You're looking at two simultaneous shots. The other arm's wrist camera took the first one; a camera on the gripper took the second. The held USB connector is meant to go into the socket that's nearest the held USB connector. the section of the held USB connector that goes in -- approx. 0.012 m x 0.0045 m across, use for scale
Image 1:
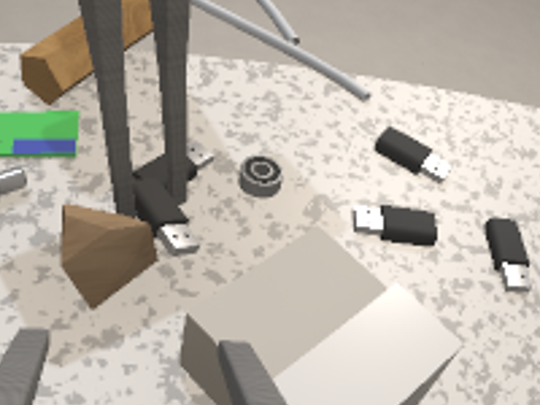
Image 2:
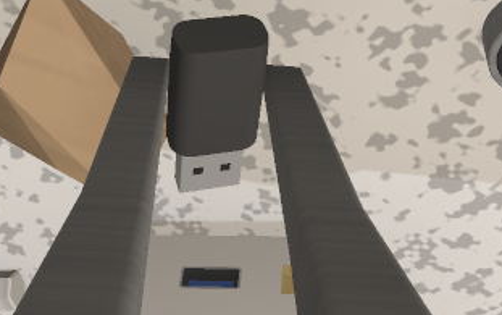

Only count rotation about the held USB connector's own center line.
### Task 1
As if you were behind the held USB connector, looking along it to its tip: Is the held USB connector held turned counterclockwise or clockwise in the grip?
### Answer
Counterclockwise

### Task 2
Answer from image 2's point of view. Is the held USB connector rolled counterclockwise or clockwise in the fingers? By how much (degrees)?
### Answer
Counterclockwise, 15°

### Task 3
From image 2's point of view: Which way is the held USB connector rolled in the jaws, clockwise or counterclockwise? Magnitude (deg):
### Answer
Counterclockwise, 15°
